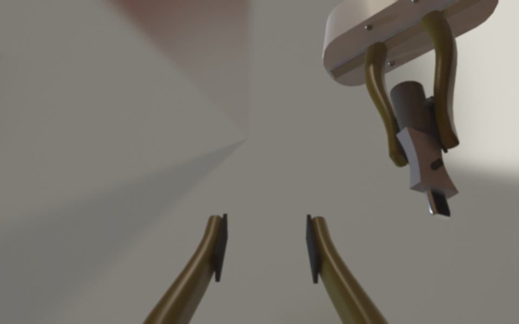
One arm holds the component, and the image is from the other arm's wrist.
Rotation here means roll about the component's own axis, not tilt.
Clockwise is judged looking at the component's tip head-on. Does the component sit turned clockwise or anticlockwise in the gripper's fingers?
Anticlockwise

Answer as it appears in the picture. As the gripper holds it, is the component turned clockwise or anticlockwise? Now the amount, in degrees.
Anticlockwise, 25°
